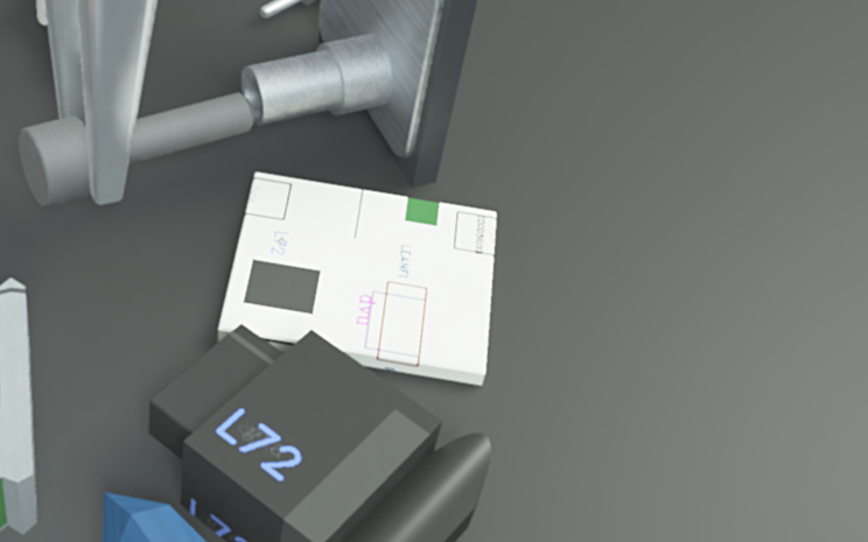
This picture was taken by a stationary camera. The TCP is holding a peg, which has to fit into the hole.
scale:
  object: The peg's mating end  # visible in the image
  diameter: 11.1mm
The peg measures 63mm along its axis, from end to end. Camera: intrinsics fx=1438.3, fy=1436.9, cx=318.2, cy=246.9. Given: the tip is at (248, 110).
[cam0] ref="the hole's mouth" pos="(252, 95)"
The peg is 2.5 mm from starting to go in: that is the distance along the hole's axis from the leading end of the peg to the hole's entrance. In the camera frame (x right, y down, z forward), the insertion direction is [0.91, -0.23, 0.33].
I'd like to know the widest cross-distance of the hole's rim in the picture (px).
44 px
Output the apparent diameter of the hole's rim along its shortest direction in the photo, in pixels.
14 px
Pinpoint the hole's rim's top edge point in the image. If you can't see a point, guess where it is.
(247, 74)
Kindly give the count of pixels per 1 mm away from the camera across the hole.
1.1
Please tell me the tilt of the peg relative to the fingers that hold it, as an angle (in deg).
89°
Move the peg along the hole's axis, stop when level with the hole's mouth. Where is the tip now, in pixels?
(256, 108)
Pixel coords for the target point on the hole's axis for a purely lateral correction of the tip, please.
(244, 97)
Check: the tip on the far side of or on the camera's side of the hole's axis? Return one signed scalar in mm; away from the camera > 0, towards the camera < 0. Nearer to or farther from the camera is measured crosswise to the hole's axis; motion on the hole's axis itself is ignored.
-1.0
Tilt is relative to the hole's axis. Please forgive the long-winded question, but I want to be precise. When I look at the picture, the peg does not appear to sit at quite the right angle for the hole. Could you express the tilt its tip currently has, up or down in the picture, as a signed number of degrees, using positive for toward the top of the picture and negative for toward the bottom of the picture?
+3°
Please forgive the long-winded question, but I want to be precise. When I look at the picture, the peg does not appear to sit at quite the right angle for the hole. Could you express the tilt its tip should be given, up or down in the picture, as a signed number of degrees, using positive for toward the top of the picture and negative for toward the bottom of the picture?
-3°
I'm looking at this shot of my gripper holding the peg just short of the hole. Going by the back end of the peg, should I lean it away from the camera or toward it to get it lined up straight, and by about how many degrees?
Away from the camera, 5°
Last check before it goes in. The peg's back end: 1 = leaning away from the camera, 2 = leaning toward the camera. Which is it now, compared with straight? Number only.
2
